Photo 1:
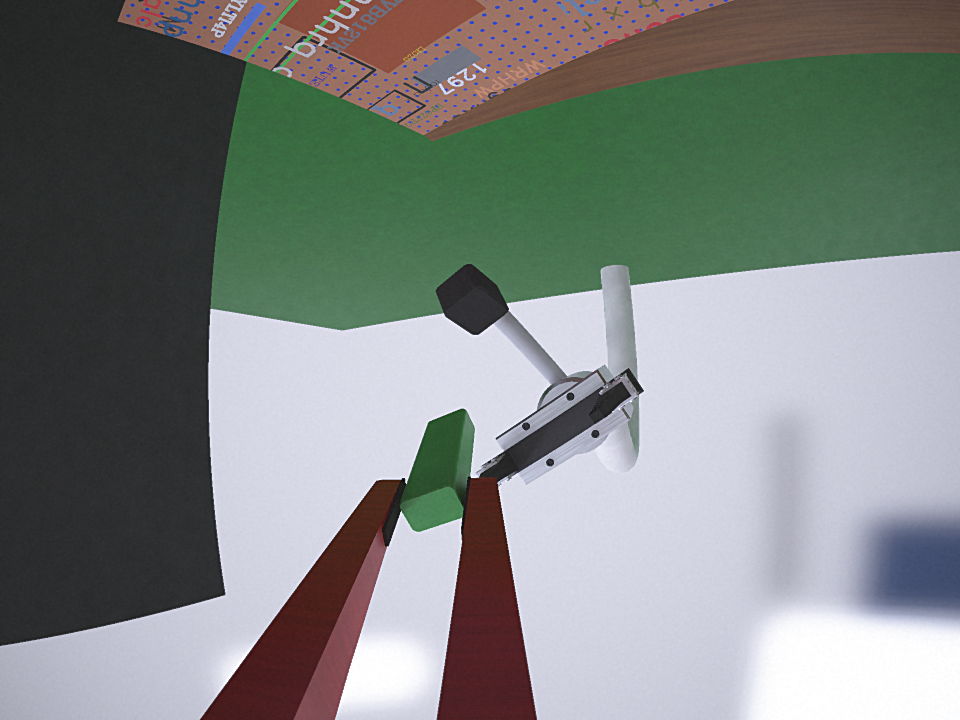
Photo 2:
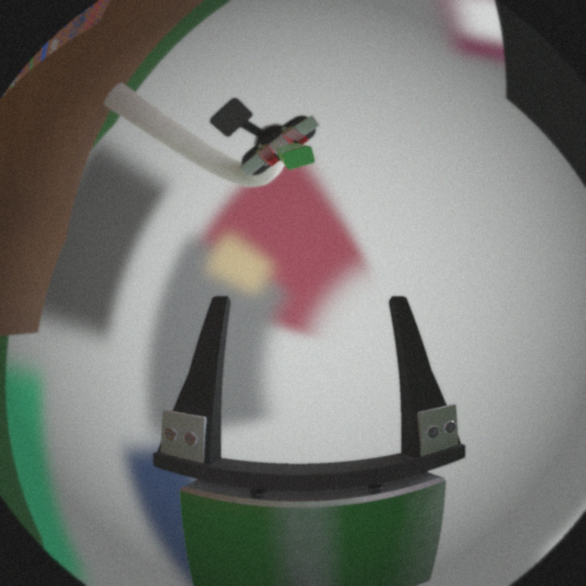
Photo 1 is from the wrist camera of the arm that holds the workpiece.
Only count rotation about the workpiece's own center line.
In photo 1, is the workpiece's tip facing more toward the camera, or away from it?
Away
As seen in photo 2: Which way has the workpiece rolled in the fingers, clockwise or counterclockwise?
Clockwise
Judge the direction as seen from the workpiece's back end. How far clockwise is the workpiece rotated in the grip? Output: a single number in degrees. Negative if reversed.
-20
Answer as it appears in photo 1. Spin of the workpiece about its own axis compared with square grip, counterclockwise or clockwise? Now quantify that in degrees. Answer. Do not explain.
Counterclockwise, 20°
